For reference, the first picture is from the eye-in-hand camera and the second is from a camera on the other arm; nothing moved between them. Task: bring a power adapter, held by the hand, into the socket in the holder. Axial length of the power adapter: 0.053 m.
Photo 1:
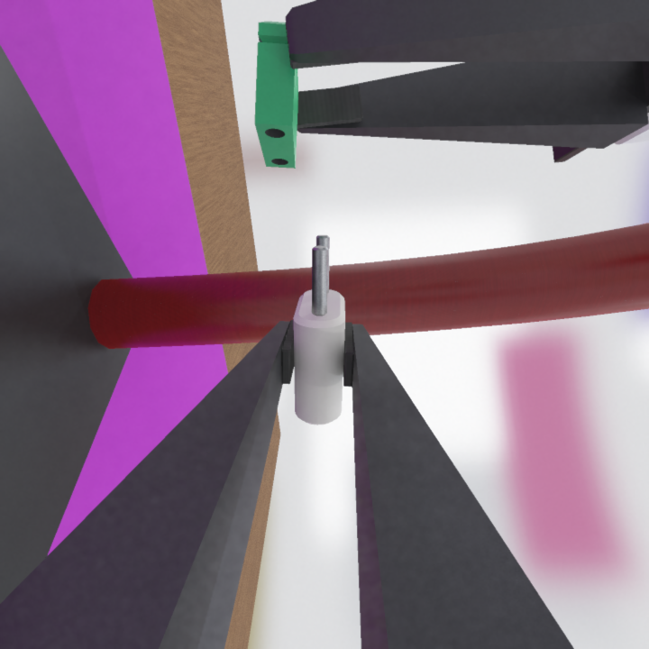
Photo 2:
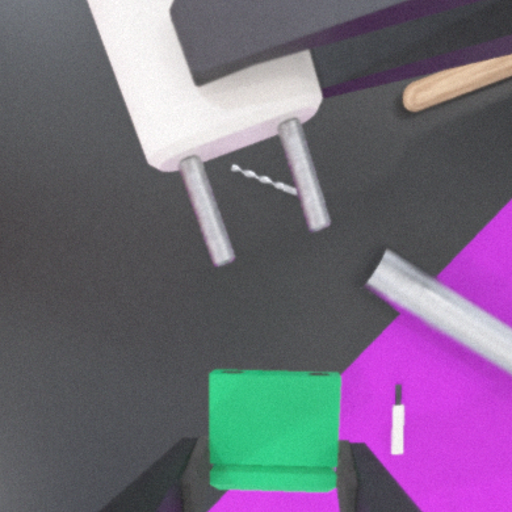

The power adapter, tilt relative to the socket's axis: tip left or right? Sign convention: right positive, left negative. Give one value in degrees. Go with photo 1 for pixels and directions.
-3
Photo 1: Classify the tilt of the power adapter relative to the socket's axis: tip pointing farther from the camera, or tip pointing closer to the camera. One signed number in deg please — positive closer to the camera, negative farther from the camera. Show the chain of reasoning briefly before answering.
If it were straight, the power adapter would be seen about 79° from end-on
It's seen about 100° from end-on
Its tail end leans 100 - 79 = 21° farther from the camera, so its tip points closer to the camera
So: 21
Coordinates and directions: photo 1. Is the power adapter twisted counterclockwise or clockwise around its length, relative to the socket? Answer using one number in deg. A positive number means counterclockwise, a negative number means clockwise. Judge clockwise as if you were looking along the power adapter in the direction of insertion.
4
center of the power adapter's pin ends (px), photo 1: (321, 240)
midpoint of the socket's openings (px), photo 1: (277, 148)
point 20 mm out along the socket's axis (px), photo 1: (274, 219)
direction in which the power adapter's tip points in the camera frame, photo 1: [0.02, -0.93, -0.36]
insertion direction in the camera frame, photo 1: [0.04, -1.00, -0.01]
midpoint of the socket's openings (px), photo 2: (275, 373)
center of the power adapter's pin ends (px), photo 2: (272, 246)
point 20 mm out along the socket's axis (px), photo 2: (277, 279)
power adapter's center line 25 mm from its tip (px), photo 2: (225, 104)
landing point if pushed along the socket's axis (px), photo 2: (270, 380)
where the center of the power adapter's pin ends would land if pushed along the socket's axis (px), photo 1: (325, 152)
